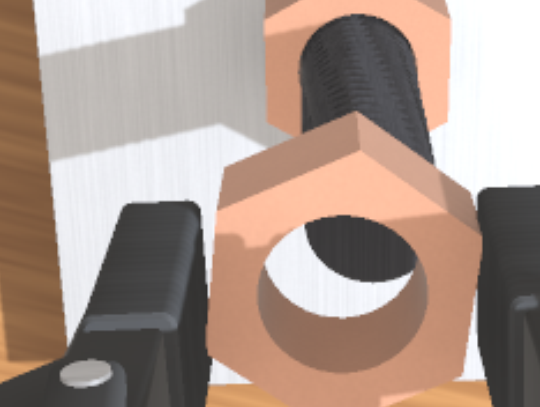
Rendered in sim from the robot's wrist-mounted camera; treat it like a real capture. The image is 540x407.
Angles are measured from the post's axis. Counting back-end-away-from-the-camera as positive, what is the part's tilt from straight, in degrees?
-5 degrees
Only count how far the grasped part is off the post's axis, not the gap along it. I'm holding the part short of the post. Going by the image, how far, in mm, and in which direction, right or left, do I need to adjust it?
5 mm, right
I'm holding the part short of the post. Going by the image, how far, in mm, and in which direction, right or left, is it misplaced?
5 mm, left
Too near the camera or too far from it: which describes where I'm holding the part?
Too near the camera.
